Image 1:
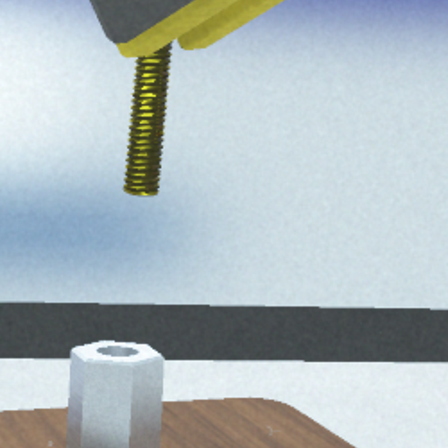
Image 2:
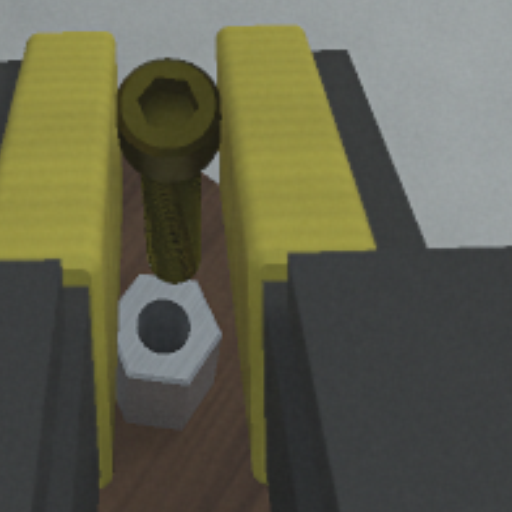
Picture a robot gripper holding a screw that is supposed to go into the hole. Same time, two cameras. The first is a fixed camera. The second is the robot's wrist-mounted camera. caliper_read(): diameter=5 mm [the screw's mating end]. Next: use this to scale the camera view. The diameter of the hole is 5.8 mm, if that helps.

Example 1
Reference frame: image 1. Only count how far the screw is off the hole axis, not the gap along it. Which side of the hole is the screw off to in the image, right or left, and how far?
Right, 2.0 mm

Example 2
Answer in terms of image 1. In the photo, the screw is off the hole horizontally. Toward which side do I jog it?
The left side

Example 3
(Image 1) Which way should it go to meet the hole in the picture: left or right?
Left

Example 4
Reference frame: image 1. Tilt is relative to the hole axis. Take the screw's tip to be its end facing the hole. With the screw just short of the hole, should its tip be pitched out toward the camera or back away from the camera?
Out toward the camera

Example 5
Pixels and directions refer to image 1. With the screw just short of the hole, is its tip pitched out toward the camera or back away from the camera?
Back away from the camera

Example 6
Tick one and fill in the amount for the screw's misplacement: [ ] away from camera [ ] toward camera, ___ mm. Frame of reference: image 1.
Toward camera, 1.2 mm

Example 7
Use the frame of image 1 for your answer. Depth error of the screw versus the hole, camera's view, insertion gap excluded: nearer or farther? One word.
nearer

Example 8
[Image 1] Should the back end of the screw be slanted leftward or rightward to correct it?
It should be slanted leftward.

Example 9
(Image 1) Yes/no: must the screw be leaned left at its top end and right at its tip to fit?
yes
